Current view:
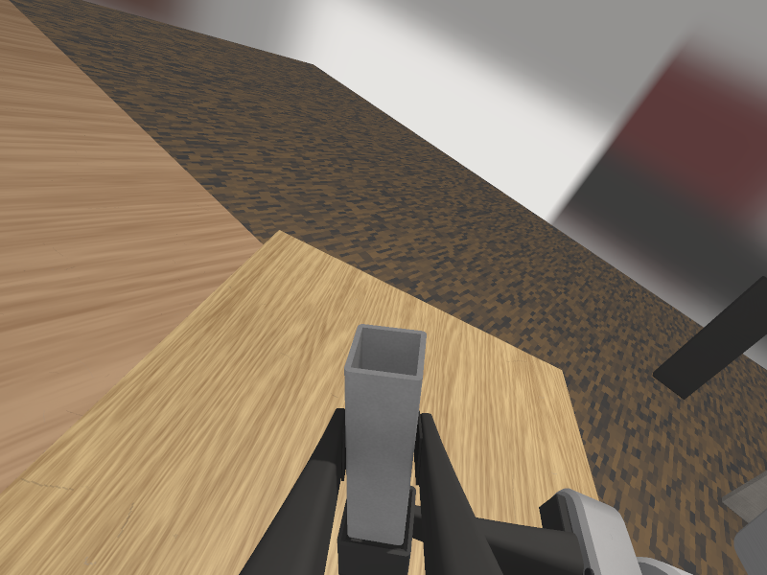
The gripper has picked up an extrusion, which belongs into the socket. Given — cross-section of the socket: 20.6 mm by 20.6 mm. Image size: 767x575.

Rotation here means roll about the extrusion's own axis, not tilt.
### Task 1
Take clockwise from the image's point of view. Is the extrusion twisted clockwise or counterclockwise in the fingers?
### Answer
Clockwise

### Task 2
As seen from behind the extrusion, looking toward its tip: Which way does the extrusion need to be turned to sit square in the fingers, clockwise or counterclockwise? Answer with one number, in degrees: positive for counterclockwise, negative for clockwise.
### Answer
6

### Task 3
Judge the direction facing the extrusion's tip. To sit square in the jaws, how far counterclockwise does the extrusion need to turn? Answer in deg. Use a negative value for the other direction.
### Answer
-6
